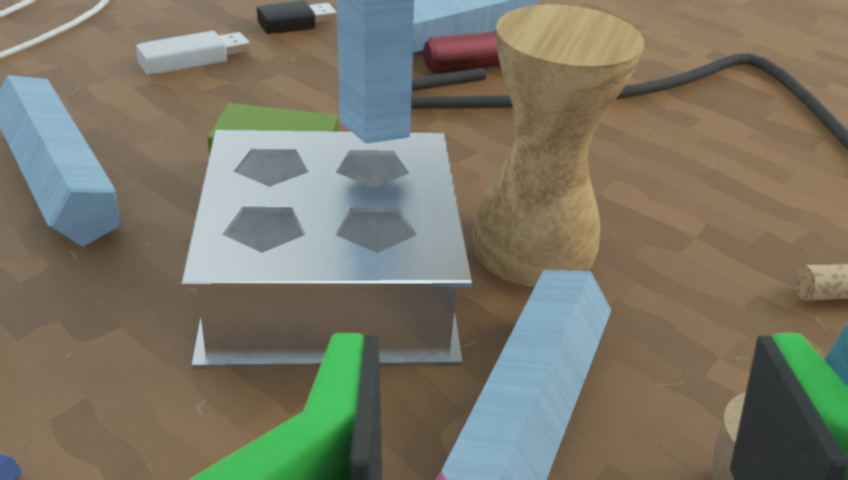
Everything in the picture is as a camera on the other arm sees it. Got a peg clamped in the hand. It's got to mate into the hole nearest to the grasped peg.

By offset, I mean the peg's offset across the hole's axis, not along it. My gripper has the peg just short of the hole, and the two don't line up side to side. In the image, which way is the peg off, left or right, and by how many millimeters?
Right, 1.6 mm

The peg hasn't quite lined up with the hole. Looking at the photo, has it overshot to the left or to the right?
It has overshot to the right.

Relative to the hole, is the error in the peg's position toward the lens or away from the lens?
Away from the lens

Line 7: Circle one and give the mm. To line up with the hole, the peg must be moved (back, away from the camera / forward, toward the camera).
Forward, toward the camera, 5.6 mm

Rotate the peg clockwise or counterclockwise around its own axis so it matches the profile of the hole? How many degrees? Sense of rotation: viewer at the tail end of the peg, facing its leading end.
23 deg counterclockwise

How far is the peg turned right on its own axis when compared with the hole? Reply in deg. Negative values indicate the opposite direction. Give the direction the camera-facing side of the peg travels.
-23

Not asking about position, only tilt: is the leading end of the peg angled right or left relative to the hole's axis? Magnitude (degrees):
1 deg right

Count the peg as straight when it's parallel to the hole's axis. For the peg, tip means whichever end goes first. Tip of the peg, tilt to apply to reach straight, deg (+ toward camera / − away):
2°

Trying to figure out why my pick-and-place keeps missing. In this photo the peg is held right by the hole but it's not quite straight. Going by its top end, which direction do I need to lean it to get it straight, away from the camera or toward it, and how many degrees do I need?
Away from the camera, 2°

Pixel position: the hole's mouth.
[372, 166]

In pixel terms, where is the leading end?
[378, 125]

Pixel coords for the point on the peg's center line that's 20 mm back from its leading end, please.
[379, 68]

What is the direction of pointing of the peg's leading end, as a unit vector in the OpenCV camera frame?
[-0.04, 0.78, 0.63]

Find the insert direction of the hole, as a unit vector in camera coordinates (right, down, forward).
[-0.06, 0.80, 0.60]

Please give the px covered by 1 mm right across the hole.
3.2

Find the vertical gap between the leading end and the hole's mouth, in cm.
1.16

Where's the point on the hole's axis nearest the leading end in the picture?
[373, 134]

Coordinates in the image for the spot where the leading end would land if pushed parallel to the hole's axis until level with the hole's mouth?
[377, 157]
